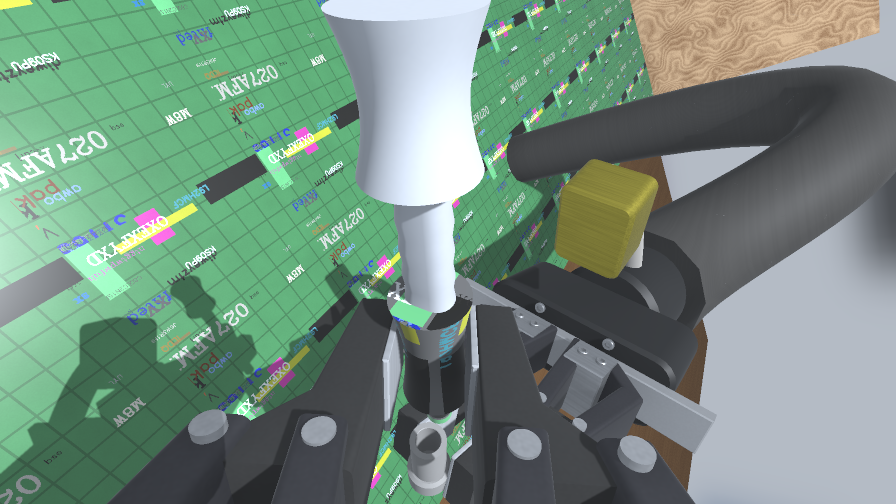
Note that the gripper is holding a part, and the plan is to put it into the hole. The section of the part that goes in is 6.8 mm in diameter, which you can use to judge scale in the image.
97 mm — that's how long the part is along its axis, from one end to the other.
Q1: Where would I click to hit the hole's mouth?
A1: [428, 440]

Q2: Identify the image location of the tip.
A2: [439, 412]

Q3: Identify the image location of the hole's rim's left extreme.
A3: [415, 440]

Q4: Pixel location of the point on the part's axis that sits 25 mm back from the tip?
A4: [435, 359]

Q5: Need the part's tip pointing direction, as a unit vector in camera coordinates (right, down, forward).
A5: [0.03, 0.75, 0.66]

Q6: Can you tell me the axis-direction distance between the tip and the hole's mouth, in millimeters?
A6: 8

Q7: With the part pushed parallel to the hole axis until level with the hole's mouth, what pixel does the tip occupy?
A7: [439, 425]

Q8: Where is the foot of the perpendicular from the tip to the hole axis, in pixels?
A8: [427, 427]

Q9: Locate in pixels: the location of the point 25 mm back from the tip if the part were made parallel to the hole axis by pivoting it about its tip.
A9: [439, 359]

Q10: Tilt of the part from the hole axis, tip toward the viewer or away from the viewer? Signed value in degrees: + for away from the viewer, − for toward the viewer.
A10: 0

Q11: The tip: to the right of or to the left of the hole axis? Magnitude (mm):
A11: 3 mm right

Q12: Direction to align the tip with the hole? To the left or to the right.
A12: Left

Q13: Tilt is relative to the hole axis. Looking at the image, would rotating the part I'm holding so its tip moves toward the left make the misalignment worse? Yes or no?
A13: No

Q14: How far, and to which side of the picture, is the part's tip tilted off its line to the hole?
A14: 2° to the right

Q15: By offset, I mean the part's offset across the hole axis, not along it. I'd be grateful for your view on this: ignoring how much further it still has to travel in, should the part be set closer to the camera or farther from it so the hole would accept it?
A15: closer

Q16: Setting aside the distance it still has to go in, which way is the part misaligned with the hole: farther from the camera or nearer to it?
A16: Farther

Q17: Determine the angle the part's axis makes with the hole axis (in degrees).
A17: 2
